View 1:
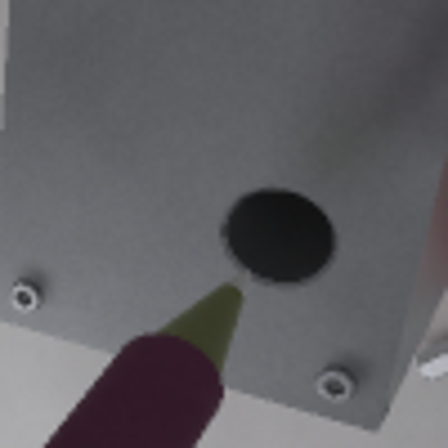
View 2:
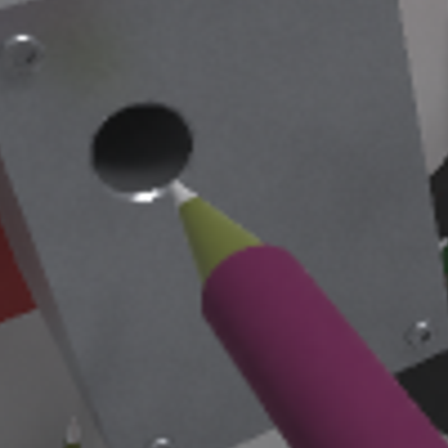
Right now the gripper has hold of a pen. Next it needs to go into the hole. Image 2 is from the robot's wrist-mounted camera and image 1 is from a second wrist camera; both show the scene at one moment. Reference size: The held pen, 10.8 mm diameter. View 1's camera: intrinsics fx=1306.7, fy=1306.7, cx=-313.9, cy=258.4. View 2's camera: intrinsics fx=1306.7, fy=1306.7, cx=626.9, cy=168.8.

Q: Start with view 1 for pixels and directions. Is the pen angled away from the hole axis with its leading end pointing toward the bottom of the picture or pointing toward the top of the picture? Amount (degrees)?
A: 0°
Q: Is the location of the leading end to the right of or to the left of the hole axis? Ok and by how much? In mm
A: 0.6 mm left
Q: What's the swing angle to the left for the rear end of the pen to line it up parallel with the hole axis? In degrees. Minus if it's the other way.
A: 0
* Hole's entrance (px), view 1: (277, 238)
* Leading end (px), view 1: (246, 273)
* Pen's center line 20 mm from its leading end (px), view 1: (186, 356)
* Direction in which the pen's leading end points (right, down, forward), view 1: [0.60, -0.42, 0.68]
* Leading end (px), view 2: (175, 186)
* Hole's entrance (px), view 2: (144, 151)
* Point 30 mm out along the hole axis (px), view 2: (229, 270)
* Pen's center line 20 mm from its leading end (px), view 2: (235, 267)
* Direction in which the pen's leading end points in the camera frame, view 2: [-0.56, -0.42, 0.71]
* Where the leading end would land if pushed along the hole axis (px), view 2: (148, 150)
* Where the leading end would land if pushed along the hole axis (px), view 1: (272, 237)
